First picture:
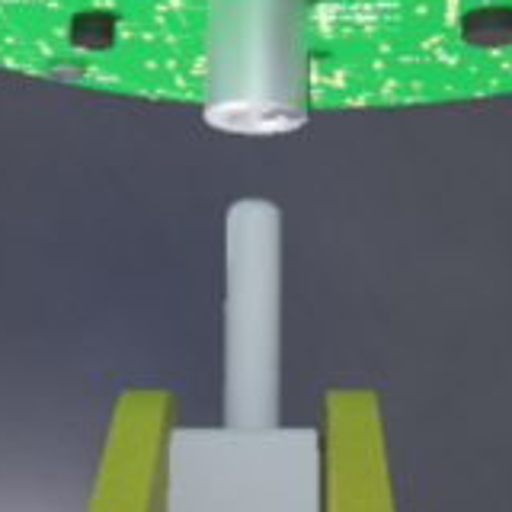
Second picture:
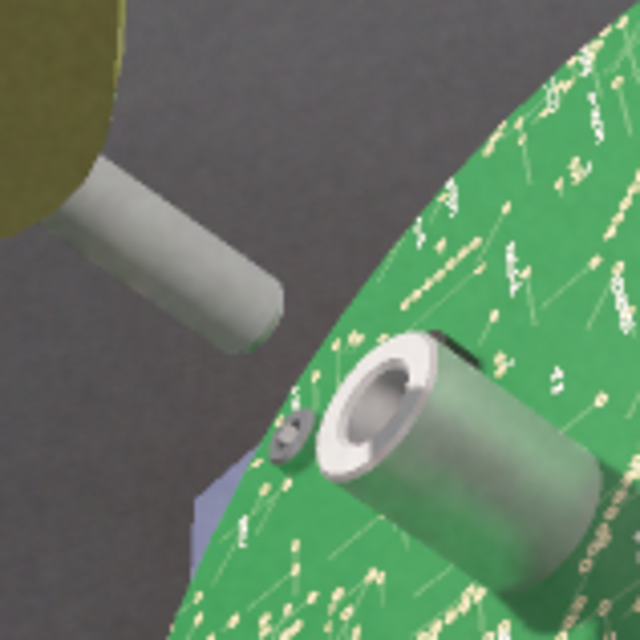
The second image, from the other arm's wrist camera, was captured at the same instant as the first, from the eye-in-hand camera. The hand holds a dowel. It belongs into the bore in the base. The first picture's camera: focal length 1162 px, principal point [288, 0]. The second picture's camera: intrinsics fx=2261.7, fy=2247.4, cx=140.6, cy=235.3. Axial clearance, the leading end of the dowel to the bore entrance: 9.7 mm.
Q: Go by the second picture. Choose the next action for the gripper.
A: It's lined up and straight, so guide it straight in.
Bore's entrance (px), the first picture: [255, 119]
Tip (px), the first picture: [254, 203]
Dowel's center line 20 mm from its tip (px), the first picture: [252, 391]
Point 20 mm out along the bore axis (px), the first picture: [252, 297]
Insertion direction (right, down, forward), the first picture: [0.01, -0.93, 0.37]
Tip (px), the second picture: [263, 324]
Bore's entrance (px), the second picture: [372, 402]
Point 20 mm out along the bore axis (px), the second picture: [141, 239]
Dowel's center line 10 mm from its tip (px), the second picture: [145, 242]
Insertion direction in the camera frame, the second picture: [0.77, 0.55, 0.32]
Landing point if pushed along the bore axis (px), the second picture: [372, 402]
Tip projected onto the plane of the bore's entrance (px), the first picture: [255, 119]
